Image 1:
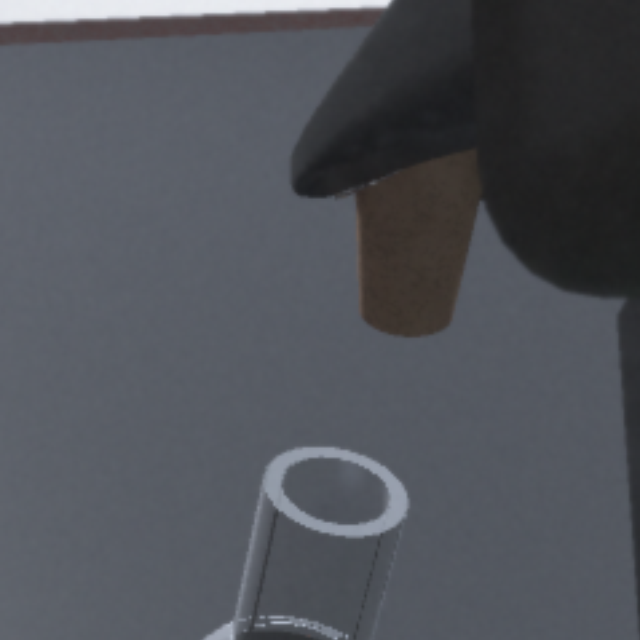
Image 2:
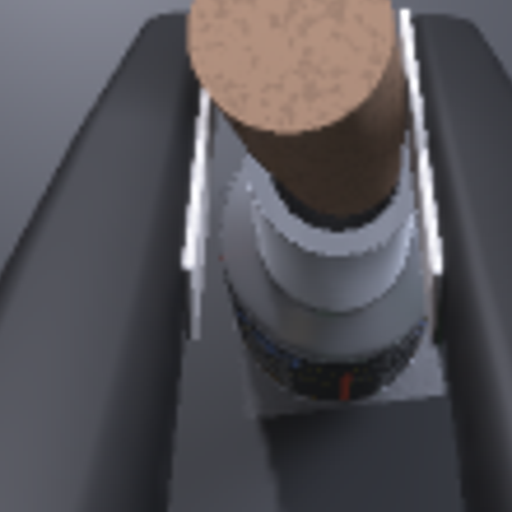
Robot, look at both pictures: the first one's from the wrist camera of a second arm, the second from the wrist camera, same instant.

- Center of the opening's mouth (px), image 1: (336, 490)
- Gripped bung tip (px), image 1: (406, 311)
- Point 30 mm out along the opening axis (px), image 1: (376, 316)
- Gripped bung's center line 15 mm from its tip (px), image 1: (415, 211)
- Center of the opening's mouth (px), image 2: (335, 161)
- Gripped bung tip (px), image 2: (340, 150)
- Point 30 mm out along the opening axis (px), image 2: (338, 84)
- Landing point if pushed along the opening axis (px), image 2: (336, 233)
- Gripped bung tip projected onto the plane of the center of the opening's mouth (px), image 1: (353, 525)
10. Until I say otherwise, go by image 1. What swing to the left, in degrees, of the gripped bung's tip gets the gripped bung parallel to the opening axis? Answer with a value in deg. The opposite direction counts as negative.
7
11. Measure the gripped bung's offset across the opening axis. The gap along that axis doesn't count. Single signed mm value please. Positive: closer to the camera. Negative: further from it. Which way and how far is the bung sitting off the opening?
7.6
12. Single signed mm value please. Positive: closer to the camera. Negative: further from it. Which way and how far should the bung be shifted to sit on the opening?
-7.6
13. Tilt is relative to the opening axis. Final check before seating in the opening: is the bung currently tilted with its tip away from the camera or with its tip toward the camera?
It is tilted with its tip 3° away from the camera.
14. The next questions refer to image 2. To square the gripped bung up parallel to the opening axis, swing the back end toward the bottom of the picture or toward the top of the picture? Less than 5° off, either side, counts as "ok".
ok
